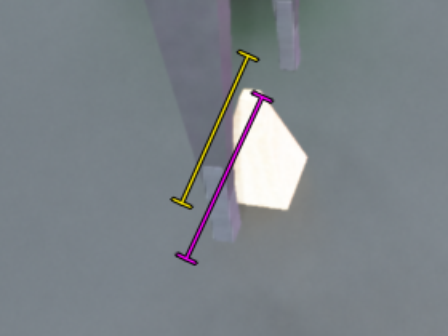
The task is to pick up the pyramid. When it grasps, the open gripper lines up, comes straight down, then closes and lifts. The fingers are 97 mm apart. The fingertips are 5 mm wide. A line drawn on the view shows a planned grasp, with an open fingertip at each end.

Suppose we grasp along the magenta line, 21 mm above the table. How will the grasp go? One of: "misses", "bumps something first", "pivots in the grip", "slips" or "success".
success
